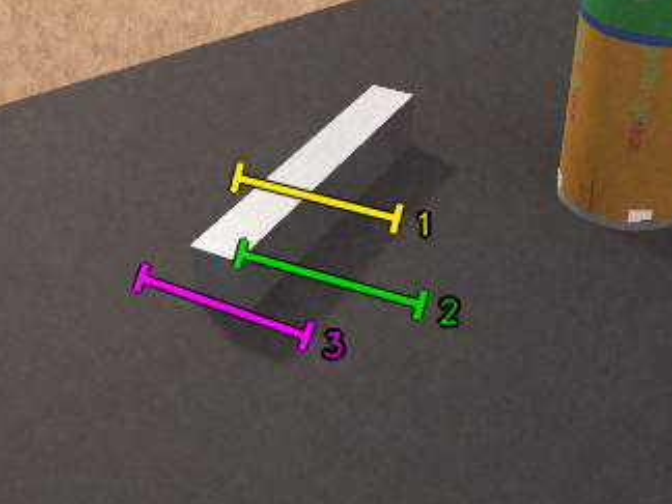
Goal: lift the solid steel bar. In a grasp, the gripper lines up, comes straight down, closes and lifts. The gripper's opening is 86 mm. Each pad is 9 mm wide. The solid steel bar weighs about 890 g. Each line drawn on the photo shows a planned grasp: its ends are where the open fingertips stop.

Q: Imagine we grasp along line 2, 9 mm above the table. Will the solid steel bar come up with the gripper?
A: No.
